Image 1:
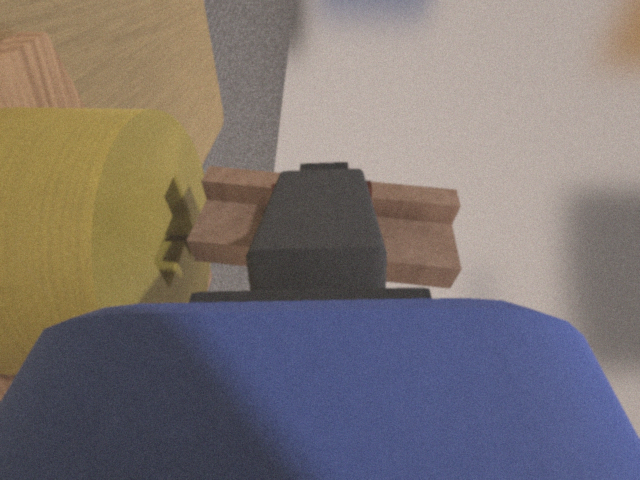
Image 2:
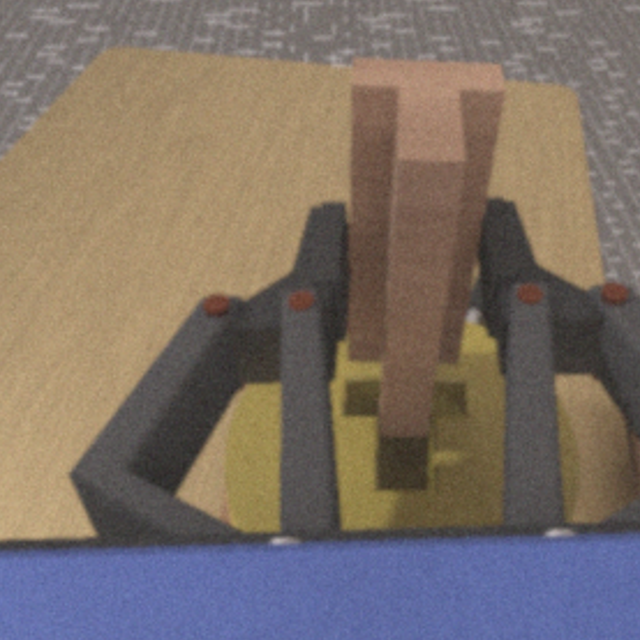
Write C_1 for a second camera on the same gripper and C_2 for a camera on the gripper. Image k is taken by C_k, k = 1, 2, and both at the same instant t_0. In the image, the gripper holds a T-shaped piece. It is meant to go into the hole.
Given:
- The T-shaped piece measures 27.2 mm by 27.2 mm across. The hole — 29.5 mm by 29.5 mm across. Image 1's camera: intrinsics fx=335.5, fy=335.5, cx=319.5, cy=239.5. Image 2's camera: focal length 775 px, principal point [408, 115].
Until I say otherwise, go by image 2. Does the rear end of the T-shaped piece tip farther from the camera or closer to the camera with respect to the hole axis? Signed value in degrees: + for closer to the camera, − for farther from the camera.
6

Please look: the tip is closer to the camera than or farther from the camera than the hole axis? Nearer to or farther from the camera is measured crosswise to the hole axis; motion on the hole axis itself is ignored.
farther

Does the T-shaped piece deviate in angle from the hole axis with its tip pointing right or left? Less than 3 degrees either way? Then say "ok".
ok

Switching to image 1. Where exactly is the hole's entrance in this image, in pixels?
[176, 238]

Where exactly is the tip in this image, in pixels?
[204, 221]

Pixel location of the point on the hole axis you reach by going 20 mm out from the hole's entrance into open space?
[235, 238]

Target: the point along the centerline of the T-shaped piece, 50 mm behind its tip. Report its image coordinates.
[347, 235]

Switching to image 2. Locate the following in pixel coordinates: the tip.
[403, 382]

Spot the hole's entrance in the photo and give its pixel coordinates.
[406, 430]

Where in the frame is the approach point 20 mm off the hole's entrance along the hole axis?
[409, 375]

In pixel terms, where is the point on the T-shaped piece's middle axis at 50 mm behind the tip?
[416, 242]

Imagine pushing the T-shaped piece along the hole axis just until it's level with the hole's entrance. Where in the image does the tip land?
[401, 404]

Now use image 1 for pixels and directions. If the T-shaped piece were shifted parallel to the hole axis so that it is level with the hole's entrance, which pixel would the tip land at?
[181, 220]
